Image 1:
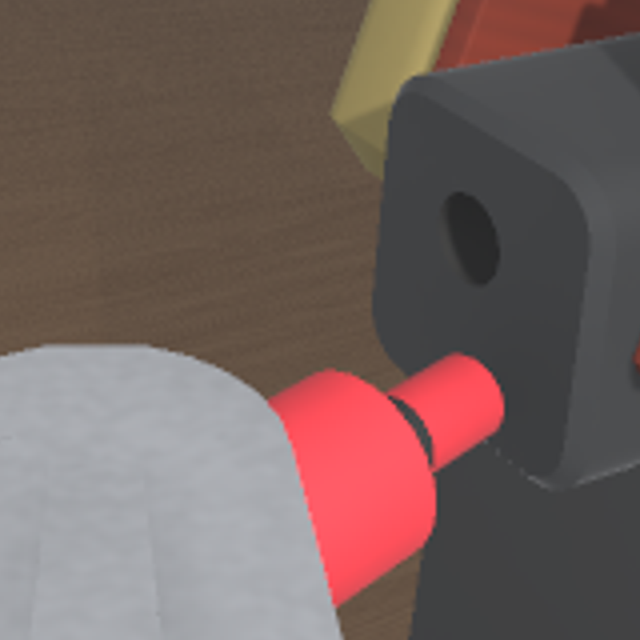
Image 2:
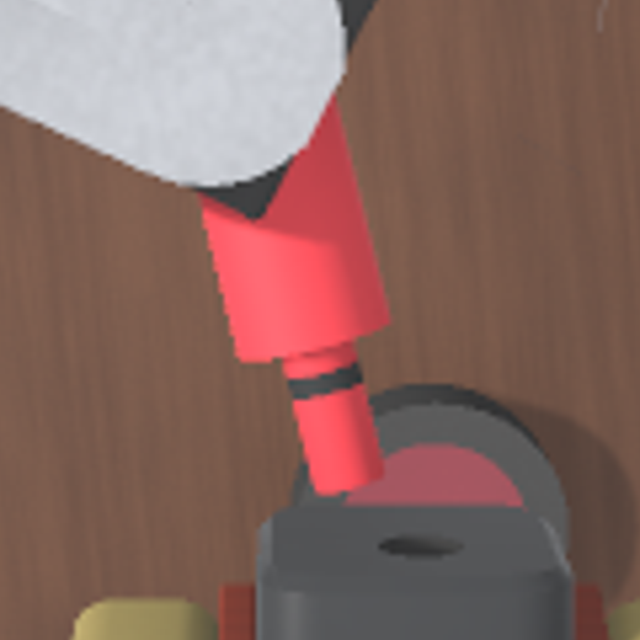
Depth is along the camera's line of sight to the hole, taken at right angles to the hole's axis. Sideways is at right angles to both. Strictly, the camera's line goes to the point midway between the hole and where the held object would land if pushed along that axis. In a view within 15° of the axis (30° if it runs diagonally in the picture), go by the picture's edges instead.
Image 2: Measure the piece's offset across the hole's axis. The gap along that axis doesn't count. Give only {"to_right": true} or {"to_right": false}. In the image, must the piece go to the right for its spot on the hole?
{"to_right": true}
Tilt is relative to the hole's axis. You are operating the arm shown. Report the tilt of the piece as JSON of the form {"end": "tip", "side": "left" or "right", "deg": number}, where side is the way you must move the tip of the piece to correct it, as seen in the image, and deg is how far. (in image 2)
{"end": "tip", "side": "left", "deg": 14}
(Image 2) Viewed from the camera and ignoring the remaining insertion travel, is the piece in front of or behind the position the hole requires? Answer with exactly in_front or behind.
behind
